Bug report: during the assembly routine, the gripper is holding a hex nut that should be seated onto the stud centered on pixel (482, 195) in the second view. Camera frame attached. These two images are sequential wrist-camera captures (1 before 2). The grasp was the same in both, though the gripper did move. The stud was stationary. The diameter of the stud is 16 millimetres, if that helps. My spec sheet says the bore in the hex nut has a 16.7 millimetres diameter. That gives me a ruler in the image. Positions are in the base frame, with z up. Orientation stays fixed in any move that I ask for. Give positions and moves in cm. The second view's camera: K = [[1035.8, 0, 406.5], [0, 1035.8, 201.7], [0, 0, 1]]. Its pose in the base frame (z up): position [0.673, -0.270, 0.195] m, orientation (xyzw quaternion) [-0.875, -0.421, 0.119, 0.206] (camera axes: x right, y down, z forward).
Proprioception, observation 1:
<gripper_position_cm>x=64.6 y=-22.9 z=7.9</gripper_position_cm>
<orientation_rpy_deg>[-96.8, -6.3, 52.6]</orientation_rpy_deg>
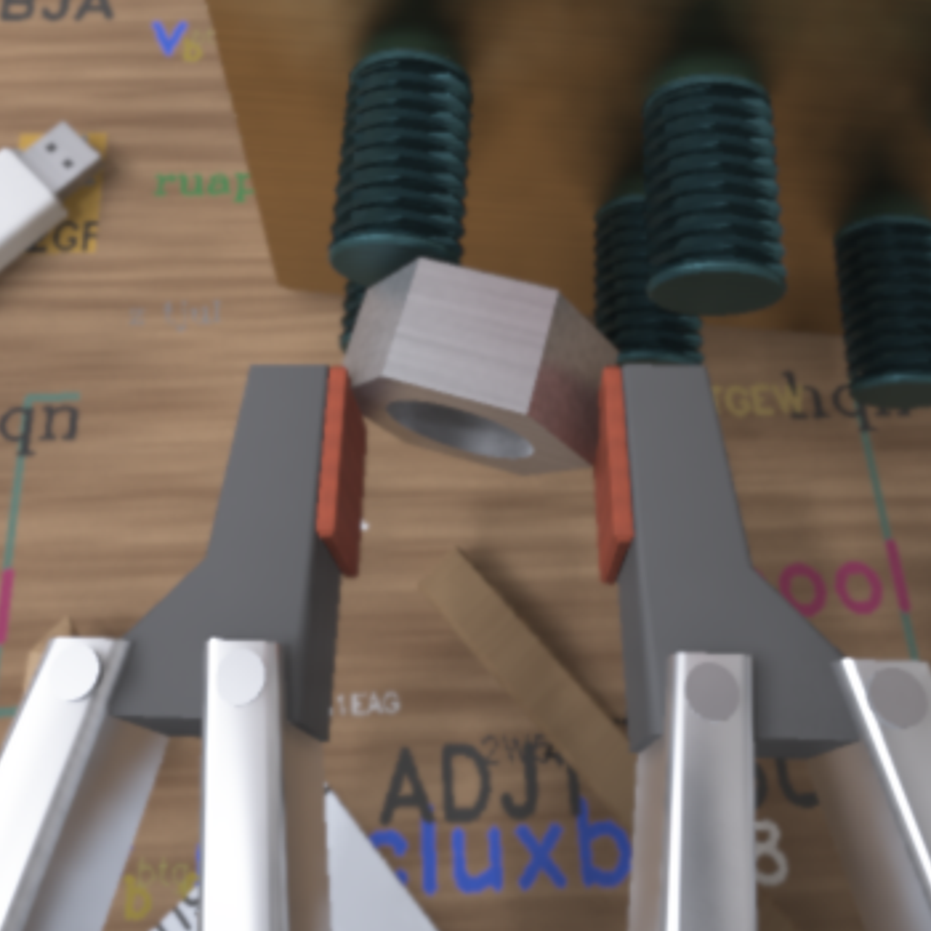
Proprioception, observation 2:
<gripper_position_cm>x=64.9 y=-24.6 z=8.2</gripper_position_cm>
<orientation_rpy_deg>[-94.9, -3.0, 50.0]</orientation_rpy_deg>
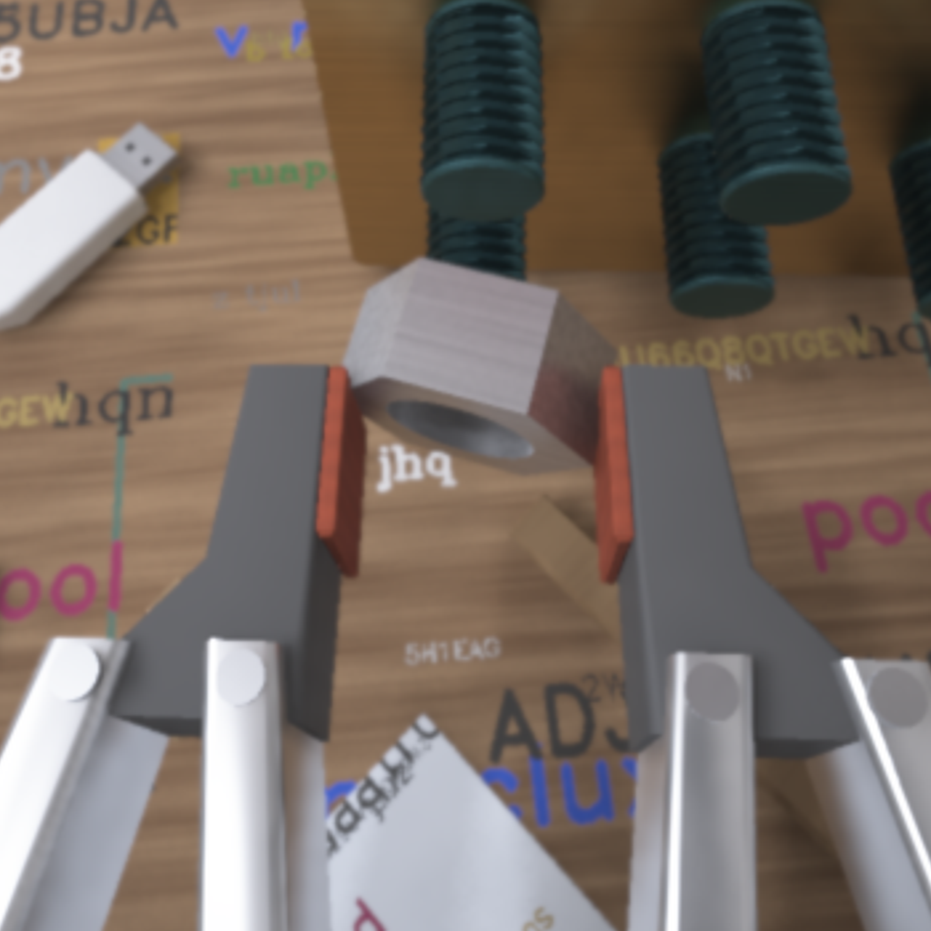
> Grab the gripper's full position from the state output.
x=64.9 y=-24.6 z=8.2
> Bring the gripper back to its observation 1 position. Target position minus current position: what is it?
x=-0.3 y=1.7 z=-0.3
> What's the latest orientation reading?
[-94.9, -3.0, 50.0]
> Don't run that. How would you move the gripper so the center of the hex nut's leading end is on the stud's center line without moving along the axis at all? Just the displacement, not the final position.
x=-0.1 y=-0.1 z=-0.1
